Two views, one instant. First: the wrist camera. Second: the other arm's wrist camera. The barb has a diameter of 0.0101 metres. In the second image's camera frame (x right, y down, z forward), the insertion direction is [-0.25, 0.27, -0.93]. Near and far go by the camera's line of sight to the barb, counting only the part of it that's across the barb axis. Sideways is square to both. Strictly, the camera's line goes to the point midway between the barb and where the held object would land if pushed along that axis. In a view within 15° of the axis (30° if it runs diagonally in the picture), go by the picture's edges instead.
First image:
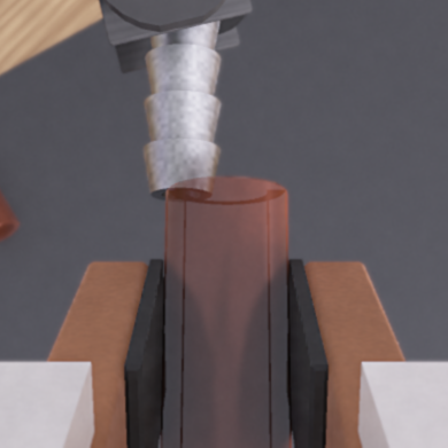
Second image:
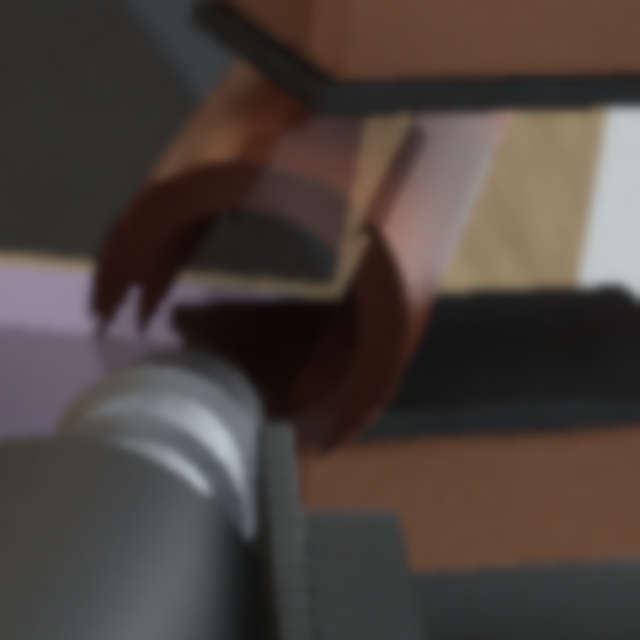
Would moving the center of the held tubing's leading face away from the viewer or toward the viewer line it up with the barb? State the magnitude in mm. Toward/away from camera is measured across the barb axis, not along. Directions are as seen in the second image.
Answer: 6 mm away
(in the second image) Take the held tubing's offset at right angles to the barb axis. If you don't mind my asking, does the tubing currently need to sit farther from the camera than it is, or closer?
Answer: farther
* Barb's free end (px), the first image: (181, 195)
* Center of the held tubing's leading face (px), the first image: (226, 191)
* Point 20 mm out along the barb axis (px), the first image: (178, 355)
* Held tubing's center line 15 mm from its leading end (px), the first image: (226, 312)
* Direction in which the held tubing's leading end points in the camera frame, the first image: [0.00, -0.96, 0.27]
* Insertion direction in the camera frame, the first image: [0.00, -0.97, 0.26]
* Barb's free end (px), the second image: (181, 429)
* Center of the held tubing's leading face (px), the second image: (247, 317)
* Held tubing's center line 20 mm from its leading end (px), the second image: (312, 202)
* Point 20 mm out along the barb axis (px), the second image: (249, 302)
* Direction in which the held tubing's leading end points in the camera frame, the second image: [-0.25, 0.27, -0.93]
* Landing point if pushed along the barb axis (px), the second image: (246, 318)
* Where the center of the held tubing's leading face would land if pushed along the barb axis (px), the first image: (226, 190)
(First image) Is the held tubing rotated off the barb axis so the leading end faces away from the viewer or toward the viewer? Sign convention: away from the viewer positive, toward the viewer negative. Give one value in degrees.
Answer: +0.5
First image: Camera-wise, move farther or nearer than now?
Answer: Farther
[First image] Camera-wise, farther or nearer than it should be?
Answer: Nearer
